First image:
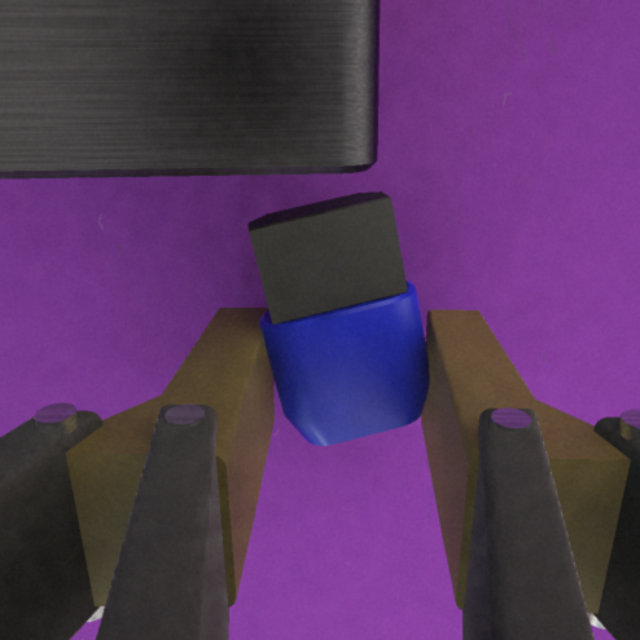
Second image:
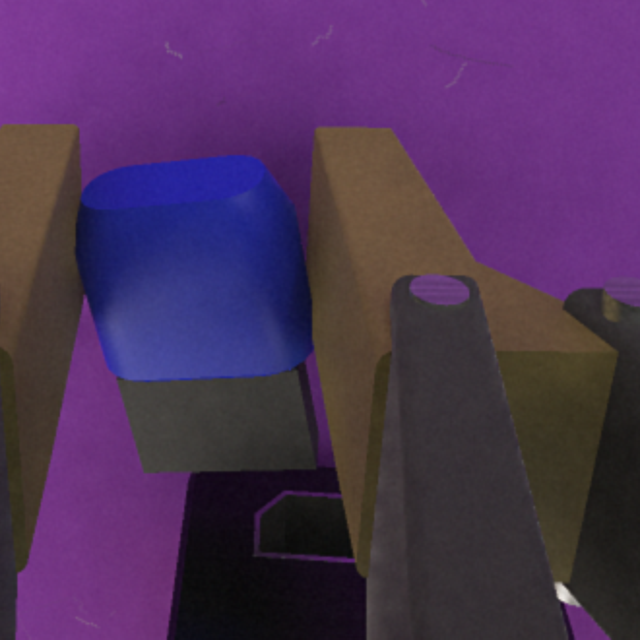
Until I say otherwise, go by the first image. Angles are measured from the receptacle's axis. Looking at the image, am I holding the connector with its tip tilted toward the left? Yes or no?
Yes
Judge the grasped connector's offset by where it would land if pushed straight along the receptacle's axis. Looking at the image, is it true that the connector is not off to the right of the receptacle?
No
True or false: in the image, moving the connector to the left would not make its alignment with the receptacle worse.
True
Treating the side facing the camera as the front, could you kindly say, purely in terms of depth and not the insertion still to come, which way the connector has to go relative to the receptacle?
Toward the front
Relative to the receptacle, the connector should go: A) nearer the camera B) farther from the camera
A
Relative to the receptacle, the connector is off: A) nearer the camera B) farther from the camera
B
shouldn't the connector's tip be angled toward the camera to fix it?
yes
